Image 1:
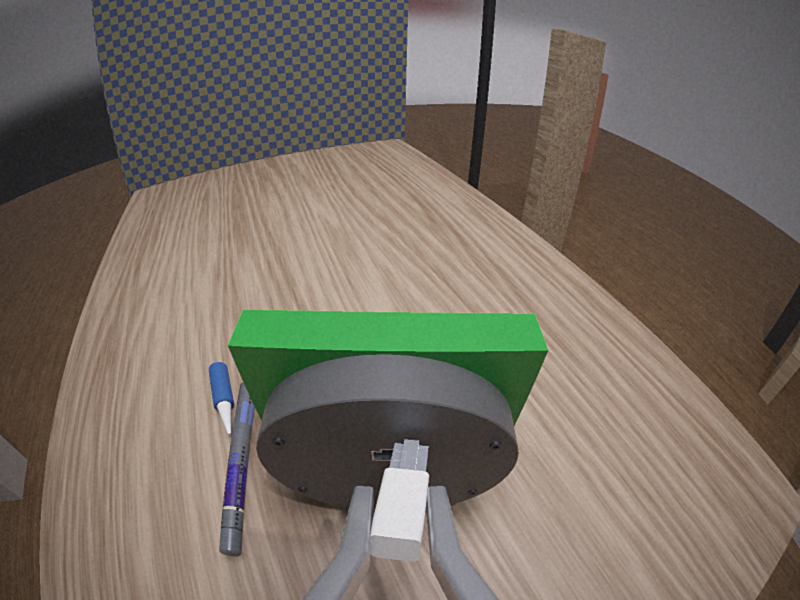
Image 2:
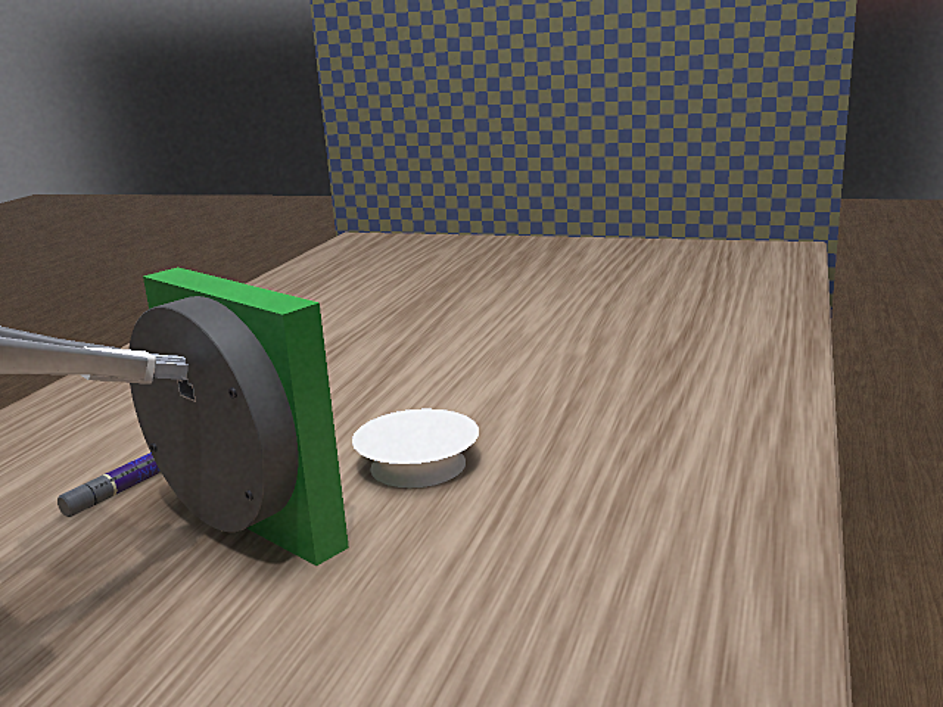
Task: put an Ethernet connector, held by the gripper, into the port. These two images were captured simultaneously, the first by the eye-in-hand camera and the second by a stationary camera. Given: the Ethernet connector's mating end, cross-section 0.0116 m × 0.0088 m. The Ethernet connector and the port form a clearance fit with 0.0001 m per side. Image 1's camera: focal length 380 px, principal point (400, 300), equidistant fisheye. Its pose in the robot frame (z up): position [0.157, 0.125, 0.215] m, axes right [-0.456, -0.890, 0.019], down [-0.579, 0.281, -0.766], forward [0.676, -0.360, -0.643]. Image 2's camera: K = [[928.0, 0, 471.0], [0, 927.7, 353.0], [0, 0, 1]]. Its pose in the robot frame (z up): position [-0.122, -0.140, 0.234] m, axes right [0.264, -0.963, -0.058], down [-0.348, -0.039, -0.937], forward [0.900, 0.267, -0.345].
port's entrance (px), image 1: (389, 456)
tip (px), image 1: (411, 451)
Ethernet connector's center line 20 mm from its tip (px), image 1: (404, 492)
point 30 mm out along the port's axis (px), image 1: (388, 530)
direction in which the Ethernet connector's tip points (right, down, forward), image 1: [0.13, -0.34, 0.93]
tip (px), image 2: (182, 369)
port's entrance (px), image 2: (186, 390)
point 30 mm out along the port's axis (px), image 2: (125, 412)
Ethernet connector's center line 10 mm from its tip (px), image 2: (160, 368)
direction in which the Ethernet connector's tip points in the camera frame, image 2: [0.75, 0.07, 0.66]
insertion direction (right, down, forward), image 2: [0.67, -0.29, 0.68]
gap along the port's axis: 4.4 mm
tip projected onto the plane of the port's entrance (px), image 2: (191, 366)
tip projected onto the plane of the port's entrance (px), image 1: (411, 440)

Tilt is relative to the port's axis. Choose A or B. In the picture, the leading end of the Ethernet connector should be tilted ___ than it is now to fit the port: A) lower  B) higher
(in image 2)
B

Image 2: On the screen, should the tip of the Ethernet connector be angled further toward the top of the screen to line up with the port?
Yes

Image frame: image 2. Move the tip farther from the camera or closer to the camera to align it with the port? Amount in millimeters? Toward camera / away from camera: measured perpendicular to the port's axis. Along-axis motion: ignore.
12.2 mm farther

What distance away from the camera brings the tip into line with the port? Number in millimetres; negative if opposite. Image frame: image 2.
12.2

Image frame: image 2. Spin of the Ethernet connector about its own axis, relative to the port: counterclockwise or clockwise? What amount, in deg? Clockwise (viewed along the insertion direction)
1 deg counterclockwise
